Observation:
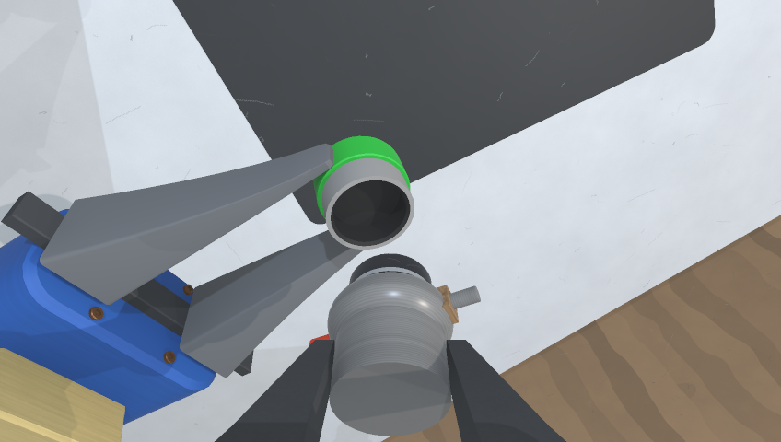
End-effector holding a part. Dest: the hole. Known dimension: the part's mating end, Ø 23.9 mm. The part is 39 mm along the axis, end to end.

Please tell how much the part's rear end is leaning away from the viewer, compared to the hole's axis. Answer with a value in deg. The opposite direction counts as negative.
-5
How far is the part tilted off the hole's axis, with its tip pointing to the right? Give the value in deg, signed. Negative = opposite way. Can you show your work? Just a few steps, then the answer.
Tip at [390, 283]
30 mm back along its center line: [390, 367]
If it were straight, that would be at [417, 367]
The difference has a component of 26.0 px to the left
At about 4.09 px/mm, that's 26.0 / 4.09 = 6.4 mm
Its rear end leans asin(6.4 / 30) = 12° that way, so its tip points to the right
So: 12
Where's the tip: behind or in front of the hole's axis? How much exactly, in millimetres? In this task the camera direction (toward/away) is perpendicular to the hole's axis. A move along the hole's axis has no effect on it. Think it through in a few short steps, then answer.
Tip at [390, 283], hole at [371, 214]
Gap along the axis ≈ 25.2 mm
Pushed straight in, it lands at [373, 231]
Its miss has a component of 16.3 px away from the viewer
Scale that way ≈ 2.38 px/mm
Offset = 16.3 / 2.38 = 6.8 mm
So: 6.8 mm behind
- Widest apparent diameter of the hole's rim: 75 px
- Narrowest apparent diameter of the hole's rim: 59 px
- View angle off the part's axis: 43°
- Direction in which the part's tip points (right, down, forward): [0.00, -0.58, 0.81]
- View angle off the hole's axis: 38°
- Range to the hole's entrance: 16.1 cm
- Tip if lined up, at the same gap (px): [388, 266]
